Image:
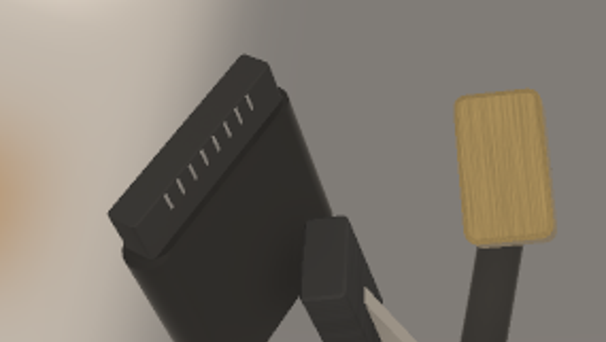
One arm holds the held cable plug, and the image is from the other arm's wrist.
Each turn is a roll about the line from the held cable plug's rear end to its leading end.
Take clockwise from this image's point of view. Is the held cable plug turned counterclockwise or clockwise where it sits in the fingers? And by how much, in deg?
31 degrees clockwise

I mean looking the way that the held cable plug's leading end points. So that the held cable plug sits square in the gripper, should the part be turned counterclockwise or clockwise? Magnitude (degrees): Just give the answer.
31 degrees clockwise
